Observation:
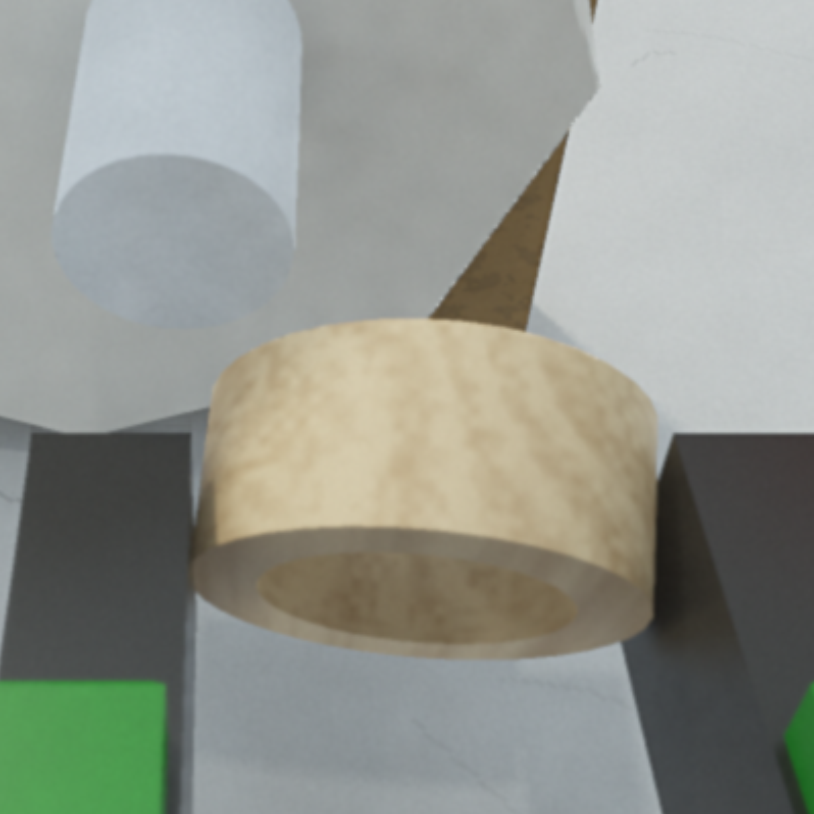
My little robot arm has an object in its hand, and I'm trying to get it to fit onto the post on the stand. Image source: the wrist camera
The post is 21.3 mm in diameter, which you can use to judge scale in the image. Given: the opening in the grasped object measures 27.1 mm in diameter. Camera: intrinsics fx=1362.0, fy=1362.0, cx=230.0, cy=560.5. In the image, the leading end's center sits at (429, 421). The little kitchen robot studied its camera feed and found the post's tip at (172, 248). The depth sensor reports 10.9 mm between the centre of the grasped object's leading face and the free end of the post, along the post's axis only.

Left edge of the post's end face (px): (52, 245)
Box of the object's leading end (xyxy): [212, 317, 656, 499]
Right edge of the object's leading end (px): (650, 442)
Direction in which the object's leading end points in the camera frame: [0.12, -0.95, 0.29]
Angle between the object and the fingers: 25.4 degrees
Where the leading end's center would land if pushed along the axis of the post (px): (426, 327)
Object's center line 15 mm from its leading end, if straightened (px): (433, 565)

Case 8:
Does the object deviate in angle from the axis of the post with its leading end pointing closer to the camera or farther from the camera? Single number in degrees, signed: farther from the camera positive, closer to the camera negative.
-14.2

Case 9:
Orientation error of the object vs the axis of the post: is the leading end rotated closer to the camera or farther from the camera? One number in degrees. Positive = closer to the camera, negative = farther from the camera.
+14.2

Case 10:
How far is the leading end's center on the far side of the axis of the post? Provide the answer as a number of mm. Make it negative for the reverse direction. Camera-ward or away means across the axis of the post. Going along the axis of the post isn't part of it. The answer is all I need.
+9.7

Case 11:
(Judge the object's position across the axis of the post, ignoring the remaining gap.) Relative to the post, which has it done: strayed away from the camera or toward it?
away

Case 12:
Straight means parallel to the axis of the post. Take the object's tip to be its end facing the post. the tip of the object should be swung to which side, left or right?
left
